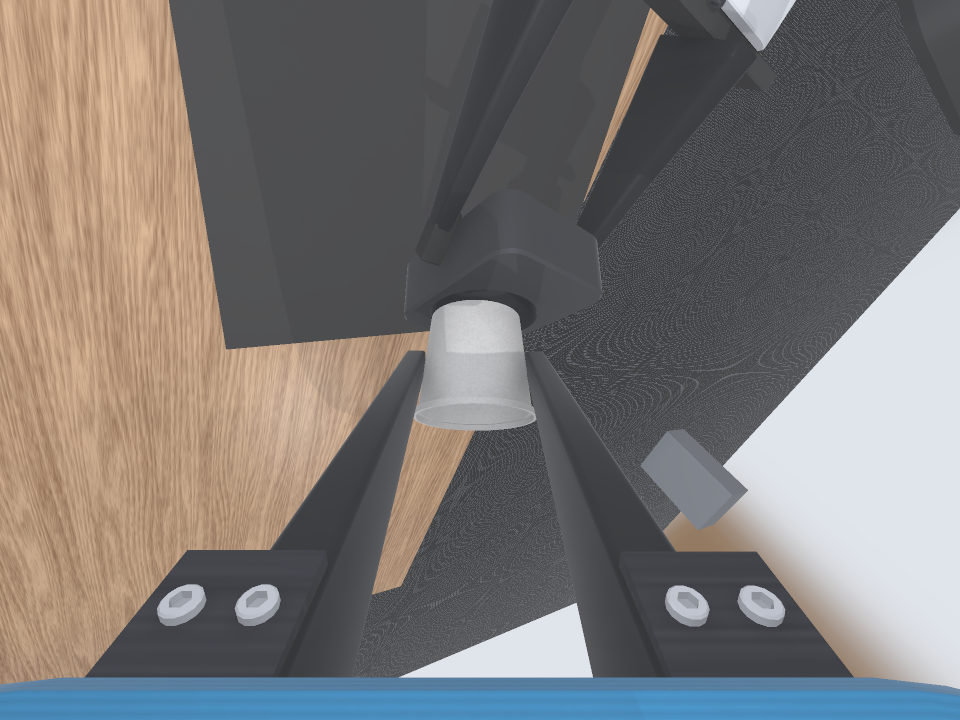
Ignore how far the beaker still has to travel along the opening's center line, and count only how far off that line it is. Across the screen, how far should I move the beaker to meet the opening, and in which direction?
3 mm to the right

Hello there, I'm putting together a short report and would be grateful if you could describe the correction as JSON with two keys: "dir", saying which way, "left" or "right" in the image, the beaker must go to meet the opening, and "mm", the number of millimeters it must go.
{"dir": "right", "mm": 3}
